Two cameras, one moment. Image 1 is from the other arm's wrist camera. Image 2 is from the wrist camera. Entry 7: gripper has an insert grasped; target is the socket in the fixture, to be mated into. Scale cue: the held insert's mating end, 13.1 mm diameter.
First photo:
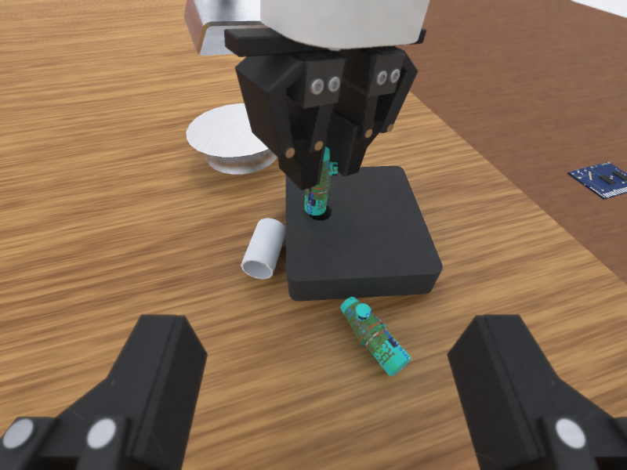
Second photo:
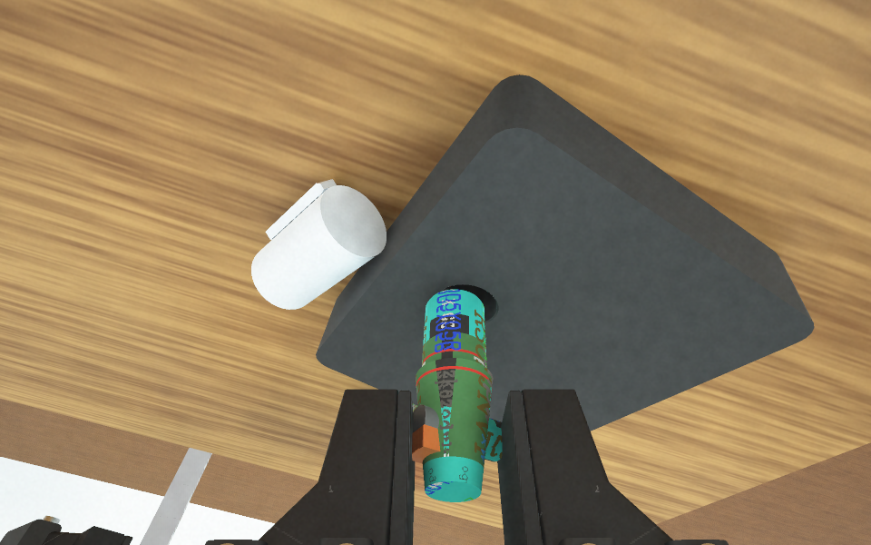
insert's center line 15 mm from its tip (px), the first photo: (316, 188)
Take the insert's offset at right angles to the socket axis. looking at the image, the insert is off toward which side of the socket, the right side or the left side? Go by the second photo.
the left side
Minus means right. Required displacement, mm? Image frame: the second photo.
-2.5 mm
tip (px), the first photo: (315, 208)
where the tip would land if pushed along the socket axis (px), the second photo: (456, 299)
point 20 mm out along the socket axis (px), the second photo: (456, 382)
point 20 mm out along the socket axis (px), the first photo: (320, 186)
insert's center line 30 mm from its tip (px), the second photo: (453, 436)
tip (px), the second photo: (454, 308)
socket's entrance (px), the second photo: (466, 306)
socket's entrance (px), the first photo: (320, 211)
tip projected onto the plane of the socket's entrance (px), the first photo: (315, 211)
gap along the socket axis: 0.0025 m
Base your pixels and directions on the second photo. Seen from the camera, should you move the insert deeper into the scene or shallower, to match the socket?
Deeper
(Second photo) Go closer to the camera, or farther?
Farther.
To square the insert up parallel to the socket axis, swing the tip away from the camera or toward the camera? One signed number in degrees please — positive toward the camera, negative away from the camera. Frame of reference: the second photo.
1
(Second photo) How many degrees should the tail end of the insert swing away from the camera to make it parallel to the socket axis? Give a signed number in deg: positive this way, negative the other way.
1
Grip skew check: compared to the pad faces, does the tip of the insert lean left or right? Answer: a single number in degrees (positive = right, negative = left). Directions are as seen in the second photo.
2
